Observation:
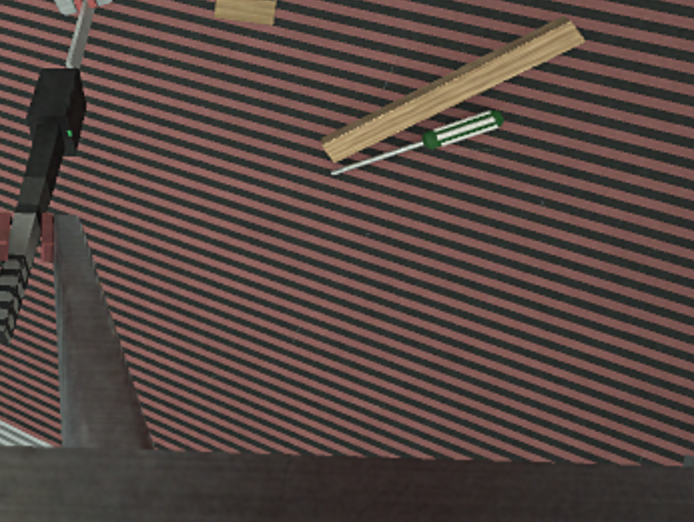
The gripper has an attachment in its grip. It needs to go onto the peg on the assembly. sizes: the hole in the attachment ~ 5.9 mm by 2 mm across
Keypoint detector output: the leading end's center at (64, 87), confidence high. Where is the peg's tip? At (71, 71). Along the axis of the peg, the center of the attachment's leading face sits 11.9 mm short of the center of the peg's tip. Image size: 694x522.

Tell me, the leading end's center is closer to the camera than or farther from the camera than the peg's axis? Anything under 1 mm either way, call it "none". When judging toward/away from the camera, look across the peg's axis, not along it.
Closer
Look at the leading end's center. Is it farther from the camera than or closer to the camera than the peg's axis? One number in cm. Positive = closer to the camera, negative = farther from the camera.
0.4
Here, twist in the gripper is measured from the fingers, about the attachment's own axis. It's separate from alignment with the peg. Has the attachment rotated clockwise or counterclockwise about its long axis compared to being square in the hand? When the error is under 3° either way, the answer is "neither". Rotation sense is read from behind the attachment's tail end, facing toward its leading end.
Counterclockwise
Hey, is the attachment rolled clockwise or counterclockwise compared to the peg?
Clockwise
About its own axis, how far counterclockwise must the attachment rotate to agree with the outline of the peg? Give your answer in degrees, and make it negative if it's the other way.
13
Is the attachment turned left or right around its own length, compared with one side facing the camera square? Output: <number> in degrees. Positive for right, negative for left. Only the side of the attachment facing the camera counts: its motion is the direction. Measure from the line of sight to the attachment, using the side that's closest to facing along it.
-21
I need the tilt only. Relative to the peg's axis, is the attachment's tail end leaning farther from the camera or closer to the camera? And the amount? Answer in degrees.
0°
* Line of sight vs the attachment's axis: 43°
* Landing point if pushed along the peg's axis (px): (71, 60)
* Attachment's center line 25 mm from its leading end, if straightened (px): (46, 155)
